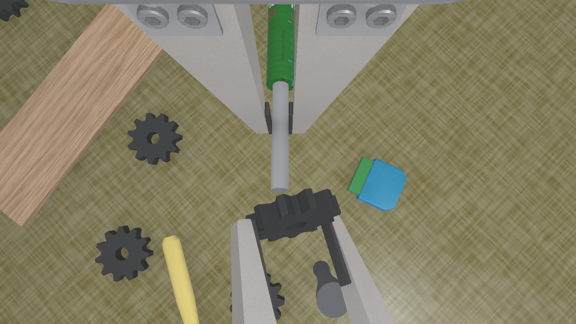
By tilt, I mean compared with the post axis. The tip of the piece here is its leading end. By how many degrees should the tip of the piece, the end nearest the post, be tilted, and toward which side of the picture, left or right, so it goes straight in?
15° to the right
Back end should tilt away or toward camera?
away
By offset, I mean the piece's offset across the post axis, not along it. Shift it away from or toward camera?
Away
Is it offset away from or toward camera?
Toward
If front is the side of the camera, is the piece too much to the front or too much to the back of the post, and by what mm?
Too much to the front, 16 mm.
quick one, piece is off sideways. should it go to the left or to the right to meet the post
to the left
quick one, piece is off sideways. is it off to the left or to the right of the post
to the right
